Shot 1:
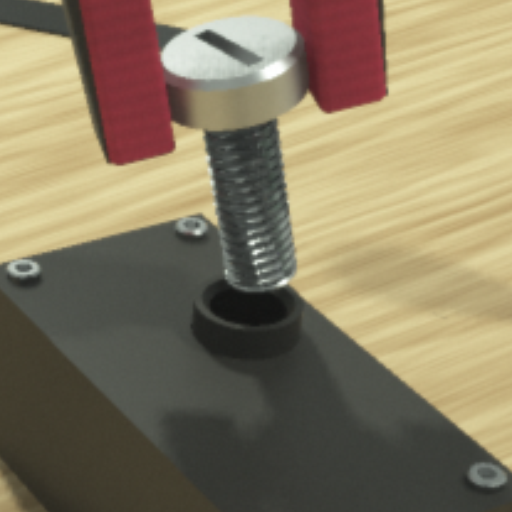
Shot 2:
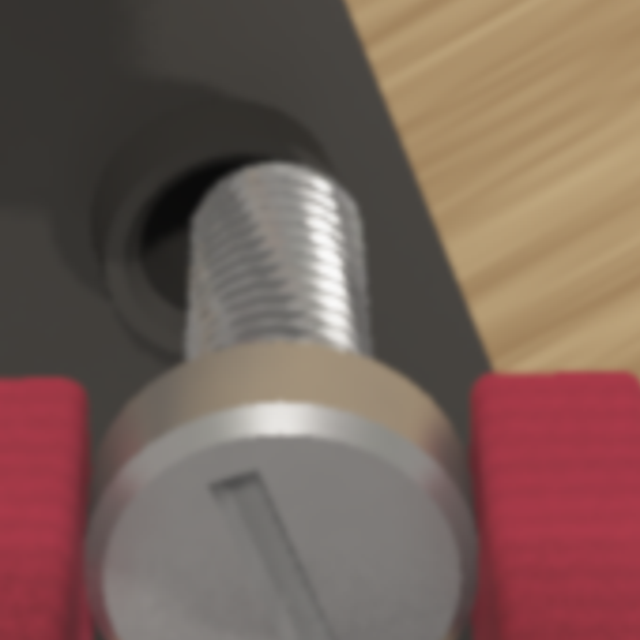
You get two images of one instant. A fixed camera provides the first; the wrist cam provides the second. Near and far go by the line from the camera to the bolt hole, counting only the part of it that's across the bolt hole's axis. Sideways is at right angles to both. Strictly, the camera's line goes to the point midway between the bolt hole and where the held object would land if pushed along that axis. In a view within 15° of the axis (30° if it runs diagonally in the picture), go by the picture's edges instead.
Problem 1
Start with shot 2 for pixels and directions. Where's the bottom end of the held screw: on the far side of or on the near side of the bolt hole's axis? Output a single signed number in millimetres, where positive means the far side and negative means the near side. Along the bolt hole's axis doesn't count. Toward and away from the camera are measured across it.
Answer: -2
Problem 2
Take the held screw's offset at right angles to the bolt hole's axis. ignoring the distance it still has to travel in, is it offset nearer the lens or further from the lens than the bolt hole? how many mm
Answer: nearer the lens, 2 mm
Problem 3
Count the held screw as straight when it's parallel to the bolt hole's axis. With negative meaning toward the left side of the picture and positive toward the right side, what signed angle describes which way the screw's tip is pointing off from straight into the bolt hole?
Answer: +11°
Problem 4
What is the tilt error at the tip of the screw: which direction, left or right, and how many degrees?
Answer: Right, 11°
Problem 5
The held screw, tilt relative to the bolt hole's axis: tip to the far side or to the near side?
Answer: far side
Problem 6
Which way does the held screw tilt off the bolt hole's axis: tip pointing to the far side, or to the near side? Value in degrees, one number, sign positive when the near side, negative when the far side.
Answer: -6
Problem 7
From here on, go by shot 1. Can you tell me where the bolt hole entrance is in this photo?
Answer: (248, 300)
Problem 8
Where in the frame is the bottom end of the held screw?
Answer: (262, 274)
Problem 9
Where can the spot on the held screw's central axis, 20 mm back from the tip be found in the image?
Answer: (246, 167)
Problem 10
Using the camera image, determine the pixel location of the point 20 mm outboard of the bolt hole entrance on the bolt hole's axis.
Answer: (260, 192)
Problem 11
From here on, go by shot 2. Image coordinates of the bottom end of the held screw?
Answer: (276, 235)
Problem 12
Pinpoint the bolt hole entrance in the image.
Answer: (231, 250)
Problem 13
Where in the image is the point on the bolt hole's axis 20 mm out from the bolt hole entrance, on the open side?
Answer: (297, 403)
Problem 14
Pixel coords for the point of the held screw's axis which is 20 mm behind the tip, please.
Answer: (279, 389)
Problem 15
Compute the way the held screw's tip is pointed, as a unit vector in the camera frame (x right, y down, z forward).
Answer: [0.00, -0.55, 0.84]
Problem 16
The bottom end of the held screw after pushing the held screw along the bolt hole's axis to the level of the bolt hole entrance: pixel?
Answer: (266, 212)
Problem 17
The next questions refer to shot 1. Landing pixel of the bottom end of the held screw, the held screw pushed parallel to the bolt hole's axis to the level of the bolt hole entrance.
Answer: (260, 291)
